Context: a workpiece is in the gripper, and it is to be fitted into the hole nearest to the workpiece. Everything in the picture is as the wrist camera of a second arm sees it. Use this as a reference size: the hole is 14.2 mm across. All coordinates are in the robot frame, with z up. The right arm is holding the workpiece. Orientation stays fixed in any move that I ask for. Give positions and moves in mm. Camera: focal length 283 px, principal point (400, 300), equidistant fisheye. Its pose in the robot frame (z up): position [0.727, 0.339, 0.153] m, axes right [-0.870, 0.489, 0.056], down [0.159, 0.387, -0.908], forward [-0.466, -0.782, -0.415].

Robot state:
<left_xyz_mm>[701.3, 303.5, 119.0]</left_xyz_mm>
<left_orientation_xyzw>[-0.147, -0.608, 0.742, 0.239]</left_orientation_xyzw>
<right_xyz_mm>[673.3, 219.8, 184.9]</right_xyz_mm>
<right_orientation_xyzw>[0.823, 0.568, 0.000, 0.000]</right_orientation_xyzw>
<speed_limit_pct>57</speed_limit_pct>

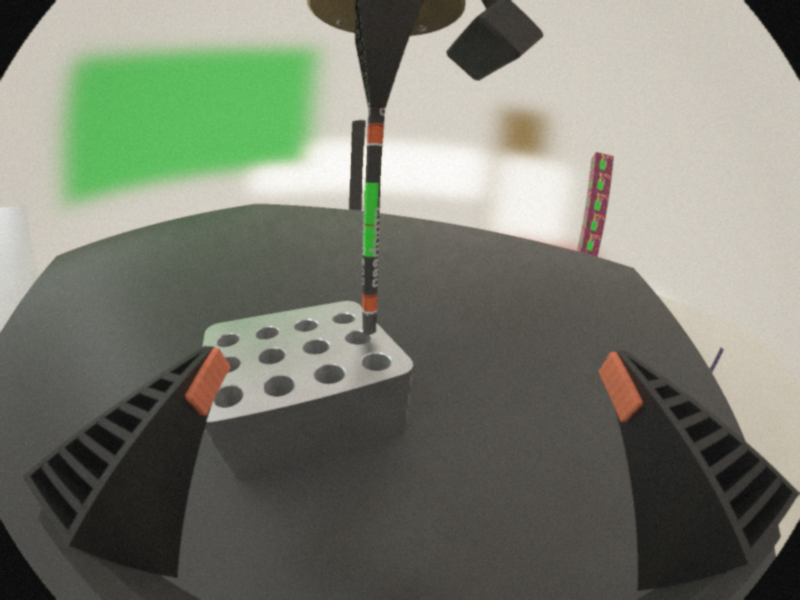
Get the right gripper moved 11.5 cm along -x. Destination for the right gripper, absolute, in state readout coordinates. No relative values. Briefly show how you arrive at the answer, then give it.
Now at [673.3, 219.8, 184.9]
Move by [-115.0, 0.0, 0.0]
x: 673.3 - 115.0 = 558.3
y: 219.8 + 0.0 = 219.8
z: 184.9 + 0.0 = 184.9
Answer: [558.3, 219.8, 184.9]

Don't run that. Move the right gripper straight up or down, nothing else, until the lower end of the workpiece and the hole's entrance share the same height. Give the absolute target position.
[673.3, 219.8, 181.4]
